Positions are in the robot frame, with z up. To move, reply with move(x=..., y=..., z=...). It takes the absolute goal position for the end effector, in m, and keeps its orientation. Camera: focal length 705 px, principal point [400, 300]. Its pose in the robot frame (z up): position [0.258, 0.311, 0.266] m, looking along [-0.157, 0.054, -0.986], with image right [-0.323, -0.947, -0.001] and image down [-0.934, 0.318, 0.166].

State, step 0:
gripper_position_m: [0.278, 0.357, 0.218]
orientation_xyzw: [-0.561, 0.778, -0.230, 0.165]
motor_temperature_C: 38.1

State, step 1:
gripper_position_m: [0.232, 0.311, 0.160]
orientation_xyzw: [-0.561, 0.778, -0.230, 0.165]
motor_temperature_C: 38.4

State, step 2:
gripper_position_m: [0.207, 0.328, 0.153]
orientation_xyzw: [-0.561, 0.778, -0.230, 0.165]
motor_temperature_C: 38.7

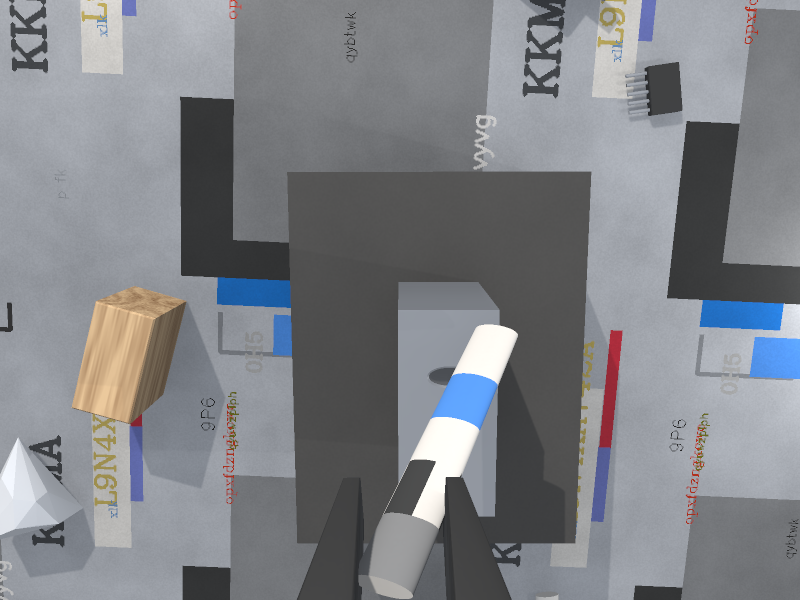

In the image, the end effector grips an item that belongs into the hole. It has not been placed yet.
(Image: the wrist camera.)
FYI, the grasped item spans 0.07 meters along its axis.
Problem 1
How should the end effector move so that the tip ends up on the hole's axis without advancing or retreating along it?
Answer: move(x=0.199, y=0.341, z=0.153)
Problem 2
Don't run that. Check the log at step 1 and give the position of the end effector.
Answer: [0.232, 0.311, 0.160]
